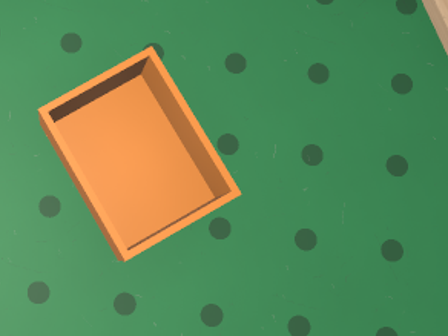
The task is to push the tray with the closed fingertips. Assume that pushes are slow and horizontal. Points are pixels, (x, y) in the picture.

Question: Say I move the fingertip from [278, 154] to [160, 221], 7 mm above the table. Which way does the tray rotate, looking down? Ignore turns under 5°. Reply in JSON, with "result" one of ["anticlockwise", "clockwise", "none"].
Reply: {"result": "clockwise"}
